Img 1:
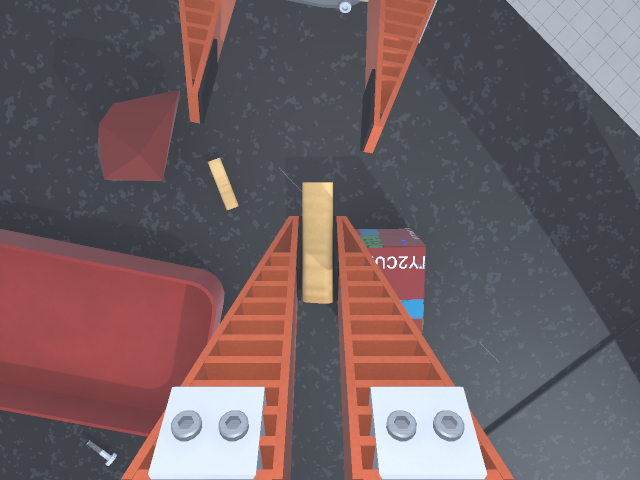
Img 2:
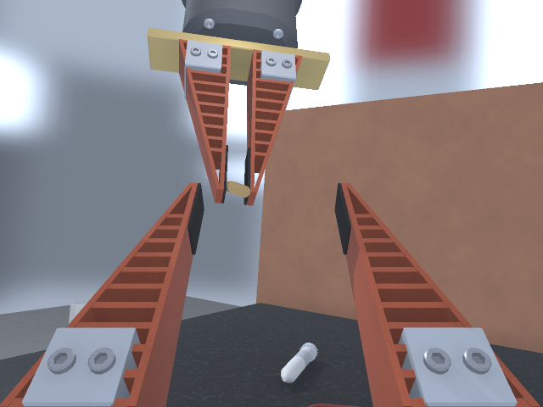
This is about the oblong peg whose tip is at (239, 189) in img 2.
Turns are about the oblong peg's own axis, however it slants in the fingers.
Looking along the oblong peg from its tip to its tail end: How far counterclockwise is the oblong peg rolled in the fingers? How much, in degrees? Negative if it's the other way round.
-16

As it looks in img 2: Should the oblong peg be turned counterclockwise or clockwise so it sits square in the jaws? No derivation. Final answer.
Counterclockwise

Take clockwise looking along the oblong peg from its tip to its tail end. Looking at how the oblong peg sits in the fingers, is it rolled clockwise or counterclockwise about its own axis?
Clockwise
